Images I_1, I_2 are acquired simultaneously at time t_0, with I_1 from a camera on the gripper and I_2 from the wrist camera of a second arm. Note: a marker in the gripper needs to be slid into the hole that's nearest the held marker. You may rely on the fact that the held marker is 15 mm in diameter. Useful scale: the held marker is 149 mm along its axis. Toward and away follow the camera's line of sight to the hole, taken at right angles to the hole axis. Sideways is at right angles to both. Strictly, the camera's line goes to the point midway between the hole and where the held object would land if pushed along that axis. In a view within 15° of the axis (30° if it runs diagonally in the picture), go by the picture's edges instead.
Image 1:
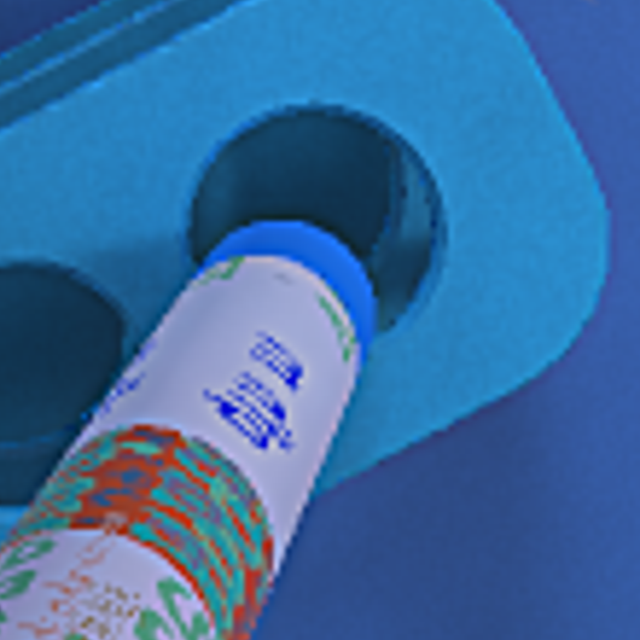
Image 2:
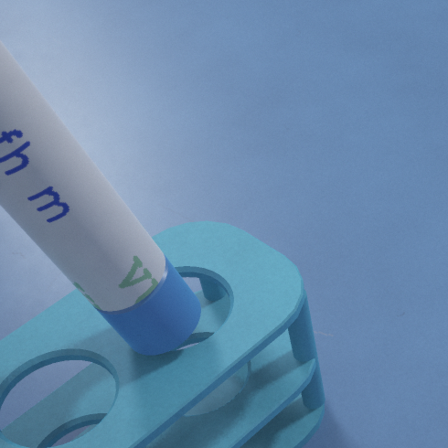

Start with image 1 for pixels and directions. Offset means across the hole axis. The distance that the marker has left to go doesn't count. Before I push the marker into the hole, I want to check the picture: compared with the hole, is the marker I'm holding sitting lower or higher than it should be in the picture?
lower

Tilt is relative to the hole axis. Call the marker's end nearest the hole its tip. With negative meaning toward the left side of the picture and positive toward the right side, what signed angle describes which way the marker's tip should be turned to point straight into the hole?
-15°

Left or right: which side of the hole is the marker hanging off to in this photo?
left
